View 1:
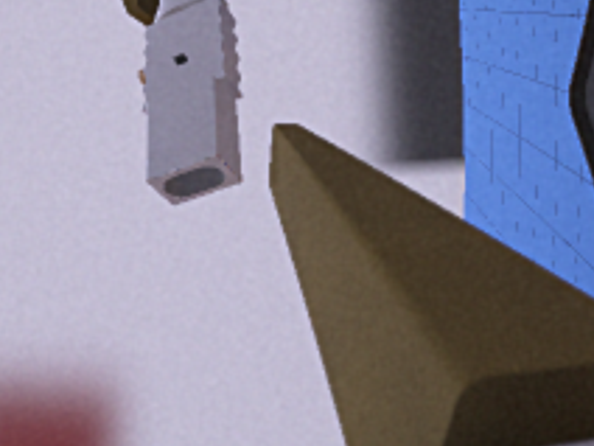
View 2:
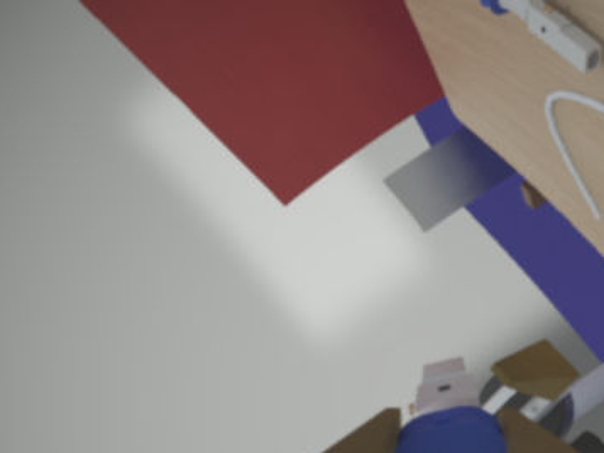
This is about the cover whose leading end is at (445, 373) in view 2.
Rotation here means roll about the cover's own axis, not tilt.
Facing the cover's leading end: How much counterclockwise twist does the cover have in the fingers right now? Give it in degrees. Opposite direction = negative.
-13

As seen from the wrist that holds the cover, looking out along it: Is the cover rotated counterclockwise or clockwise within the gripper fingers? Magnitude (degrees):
counterclockwise, 13°

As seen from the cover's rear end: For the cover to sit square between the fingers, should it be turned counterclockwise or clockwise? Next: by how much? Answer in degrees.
clockwise, 13°

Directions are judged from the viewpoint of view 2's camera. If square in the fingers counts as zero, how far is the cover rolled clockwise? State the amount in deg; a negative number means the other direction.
-13

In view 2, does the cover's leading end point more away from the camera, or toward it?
away
